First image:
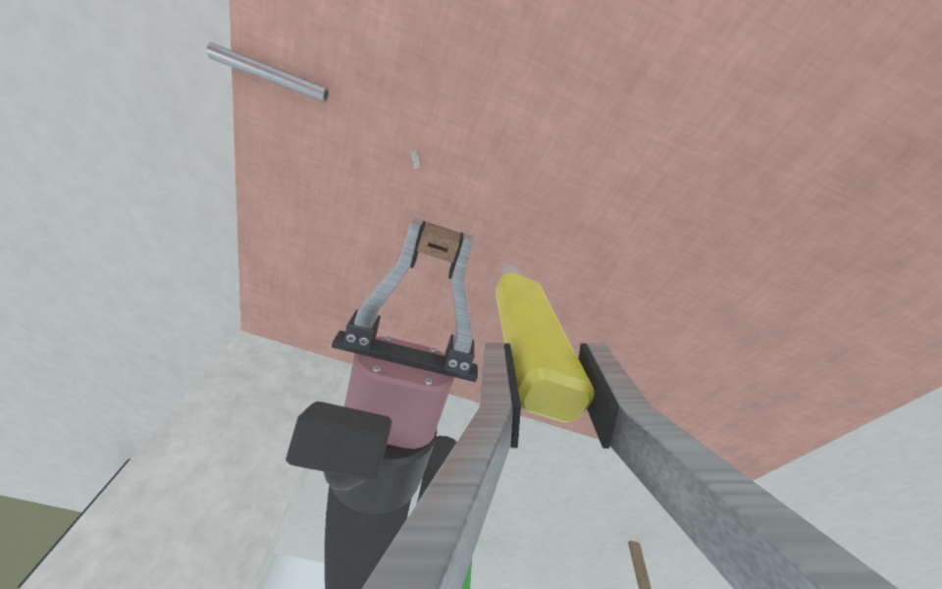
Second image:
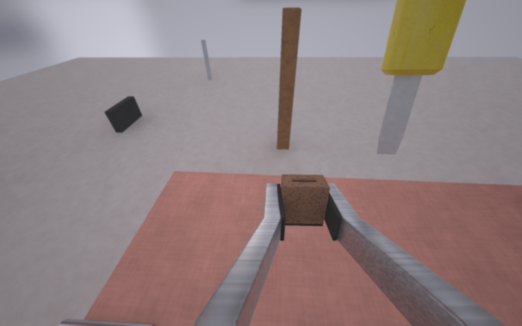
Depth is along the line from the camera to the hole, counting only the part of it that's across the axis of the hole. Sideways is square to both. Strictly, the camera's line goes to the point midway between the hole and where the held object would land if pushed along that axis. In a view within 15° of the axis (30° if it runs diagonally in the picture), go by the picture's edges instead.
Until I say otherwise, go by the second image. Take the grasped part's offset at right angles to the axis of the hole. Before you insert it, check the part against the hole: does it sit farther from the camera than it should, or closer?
Farther

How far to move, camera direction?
22 mm toward the camera.

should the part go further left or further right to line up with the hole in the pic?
further left

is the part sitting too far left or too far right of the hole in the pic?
too far right

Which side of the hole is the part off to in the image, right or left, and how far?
Right, 33 mm

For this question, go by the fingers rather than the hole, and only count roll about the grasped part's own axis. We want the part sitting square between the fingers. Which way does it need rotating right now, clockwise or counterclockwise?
It needs rotating counterclockwise, by 21°.

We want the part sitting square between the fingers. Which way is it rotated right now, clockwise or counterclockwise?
Right now it's rotated clockwise, by 21°.

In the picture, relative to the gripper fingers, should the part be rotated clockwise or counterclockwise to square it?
It should be rotated counterclockwise.
